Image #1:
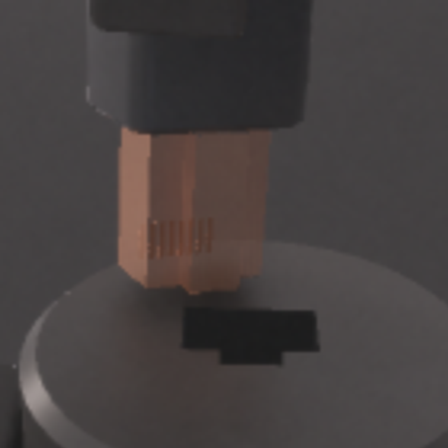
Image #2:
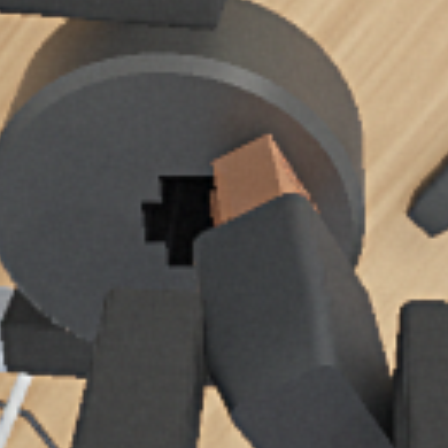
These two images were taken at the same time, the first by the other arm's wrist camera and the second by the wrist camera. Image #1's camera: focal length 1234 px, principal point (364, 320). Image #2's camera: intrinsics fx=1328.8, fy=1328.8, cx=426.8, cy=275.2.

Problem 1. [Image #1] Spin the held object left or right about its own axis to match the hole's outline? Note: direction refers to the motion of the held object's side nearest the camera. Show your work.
Across its tip, its midline runs from (131, 278) to (245, 265)
Matched to the hole, that would run from (127, 269) to (251, 275)
So it's rolled about 26° right
Final answer: left

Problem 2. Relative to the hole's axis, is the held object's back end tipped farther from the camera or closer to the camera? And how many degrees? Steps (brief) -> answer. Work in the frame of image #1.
If it were straight, the held object would be seen about 61° from end-on
It's seen about 69° from end-on
Its back end leans 69 - 61 = 8° farther from the camera, so its tip points closer to the camera
Final answer: farther, 8 degrees

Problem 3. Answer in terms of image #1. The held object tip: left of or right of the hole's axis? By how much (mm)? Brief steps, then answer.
Tip at (190, 272), hole at (250, 329)
Gap along the axis ≈ 1.3 mm
Pushed straight in, it lands at (189, 284)
Its miss has a component of 62.1 px left
Scale that way ≈ 10.89 px/mm
Offset = 62.1 / 10.89 = 5.7 mm
Final answer: left, 5.7 mm

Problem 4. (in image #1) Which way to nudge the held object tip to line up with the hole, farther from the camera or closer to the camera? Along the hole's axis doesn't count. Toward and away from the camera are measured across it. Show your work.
Image #1: tip at (190, 272), hole at (250, 329)
Image #2: tip at (266, 186), hole at (196, 223)
Let g be the gap along the axis, d the offset away from image #1's camera, and s the offset to the right in image #1
s ≈ -5.7 mm
In image #1 it looks 5.1 mm out along the axis: 0.85 g + 0.53 d + 0.02 s = 5.1
In image #2 it looks 6.6 mm across the axis (right is positive): 0.98 d + 0.19 s = 6.6
Solving: g = 1.2 mm, d = 7.8 mm
Final answer: closer
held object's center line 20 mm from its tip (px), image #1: (198, 60)
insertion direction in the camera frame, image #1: [-0.09, 0.85, 0.52]
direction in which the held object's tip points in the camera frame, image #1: [-0.09, 0.92, 0.38]
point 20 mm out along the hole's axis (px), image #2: (178, 339)
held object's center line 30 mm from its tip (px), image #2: (303, 373)
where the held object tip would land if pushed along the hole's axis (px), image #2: (267, 179)

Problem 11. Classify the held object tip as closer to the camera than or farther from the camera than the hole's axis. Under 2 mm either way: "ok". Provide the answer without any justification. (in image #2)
closer

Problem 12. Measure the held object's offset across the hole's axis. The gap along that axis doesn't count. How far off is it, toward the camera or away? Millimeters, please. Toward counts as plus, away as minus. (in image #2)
+6.8 mm
